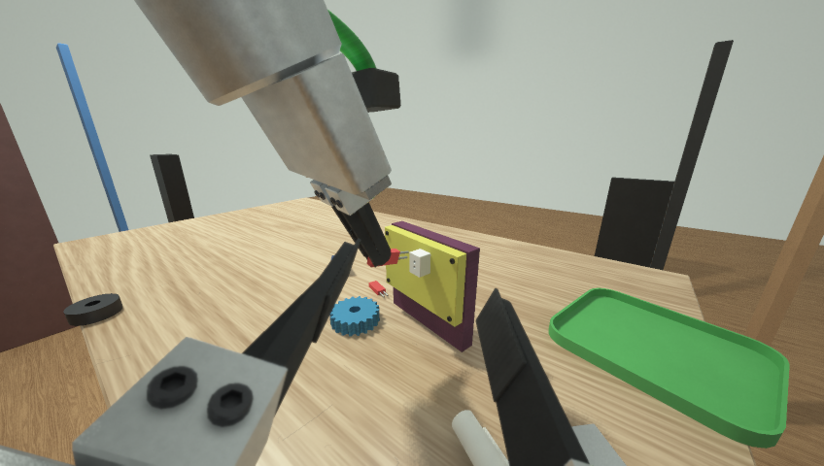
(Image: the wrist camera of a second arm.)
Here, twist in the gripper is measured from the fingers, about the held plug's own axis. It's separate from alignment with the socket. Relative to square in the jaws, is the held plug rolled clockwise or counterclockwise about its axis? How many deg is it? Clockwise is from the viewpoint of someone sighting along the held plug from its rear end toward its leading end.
Hard to tell from this view: somewhere between 19° clockwise and 30° counterclockwise. A closer look or another angle would help.
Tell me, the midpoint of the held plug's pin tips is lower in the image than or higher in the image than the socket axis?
Higher
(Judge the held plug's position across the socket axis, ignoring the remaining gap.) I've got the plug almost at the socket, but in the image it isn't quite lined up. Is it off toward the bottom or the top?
top
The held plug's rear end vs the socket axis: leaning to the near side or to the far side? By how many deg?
Near side, 5°
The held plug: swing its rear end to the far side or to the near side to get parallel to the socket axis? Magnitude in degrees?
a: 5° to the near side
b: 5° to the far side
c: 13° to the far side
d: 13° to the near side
b
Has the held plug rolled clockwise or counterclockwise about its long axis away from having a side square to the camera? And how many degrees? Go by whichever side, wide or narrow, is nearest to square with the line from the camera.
Hard to tell from this view: somewhere between 57° clockwise and 8° clockwise. A closer look or another angle would help.
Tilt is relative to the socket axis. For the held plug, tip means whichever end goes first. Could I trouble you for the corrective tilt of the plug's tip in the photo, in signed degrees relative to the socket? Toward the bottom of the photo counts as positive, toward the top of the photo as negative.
-8°
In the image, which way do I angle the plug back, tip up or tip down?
Tip up
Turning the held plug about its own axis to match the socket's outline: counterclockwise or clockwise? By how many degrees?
Hard to tell from this view: probably between 27° clockwise and 22° counterclockwise. I'd look again from closer, or from another side.
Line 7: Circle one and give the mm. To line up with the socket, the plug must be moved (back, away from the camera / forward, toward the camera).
Back, away from the camera, 5.3 mm
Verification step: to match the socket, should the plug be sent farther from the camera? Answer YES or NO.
YES
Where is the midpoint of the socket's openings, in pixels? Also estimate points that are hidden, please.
(414, 264)
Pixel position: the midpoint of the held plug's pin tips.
(407, 254)
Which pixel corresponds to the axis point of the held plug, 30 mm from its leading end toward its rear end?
(378, 258)
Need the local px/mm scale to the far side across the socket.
0.7
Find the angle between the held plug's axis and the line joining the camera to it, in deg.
50°
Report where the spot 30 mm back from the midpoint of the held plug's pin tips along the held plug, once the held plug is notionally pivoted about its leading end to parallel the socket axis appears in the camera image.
(377, 264)
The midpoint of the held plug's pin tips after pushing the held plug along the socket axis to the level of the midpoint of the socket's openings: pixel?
(414, 252)
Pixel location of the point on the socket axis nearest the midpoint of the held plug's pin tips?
(407, 267)
